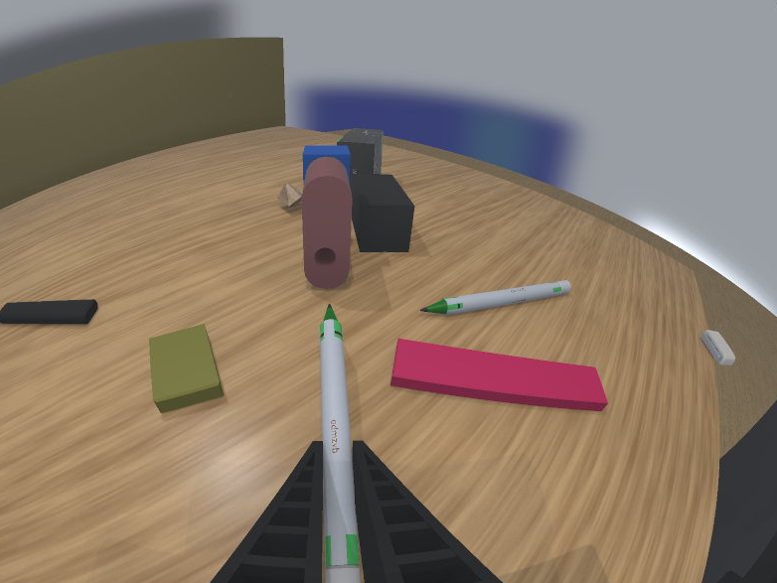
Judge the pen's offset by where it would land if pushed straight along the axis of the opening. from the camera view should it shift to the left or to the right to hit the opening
to the left

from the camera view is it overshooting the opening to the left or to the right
to the right

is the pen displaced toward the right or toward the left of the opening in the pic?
toward the right

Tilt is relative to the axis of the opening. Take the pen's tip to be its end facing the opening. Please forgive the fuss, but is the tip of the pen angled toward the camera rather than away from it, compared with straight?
Yes

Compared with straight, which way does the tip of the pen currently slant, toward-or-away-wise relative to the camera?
Toward the camera

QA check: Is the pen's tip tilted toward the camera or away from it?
The tip is tilted 4° toward the camera.

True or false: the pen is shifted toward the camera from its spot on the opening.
False

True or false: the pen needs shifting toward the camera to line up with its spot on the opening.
True
